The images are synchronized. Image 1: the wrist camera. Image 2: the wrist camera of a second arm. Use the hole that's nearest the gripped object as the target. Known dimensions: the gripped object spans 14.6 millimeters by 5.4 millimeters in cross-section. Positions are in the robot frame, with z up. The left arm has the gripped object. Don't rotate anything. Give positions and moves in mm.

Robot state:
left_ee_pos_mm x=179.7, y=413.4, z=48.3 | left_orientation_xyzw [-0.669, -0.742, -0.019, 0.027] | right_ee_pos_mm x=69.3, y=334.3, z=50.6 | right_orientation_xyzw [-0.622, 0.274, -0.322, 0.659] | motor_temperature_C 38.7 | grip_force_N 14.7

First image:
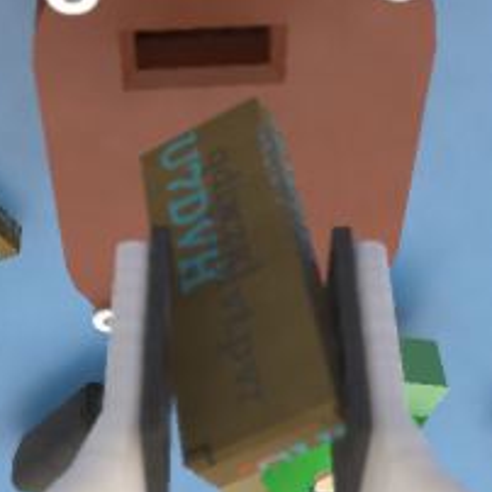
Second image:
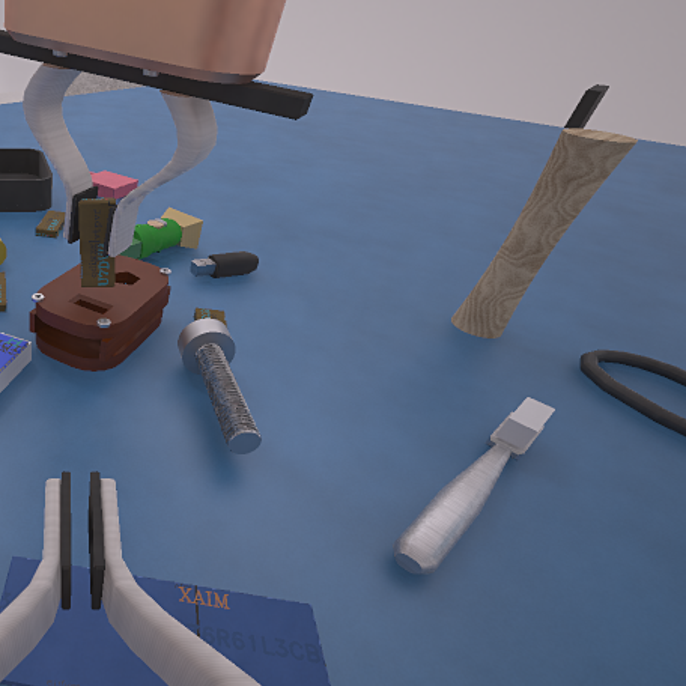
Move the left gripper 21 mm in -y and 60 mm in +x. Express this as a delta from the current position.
x=60.0, y=-21.0, z=0.0
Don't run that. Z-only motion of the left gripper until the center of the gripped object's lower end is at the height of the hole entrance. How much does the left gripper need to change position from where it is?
x=0.0, y=0.0, z=-6.8
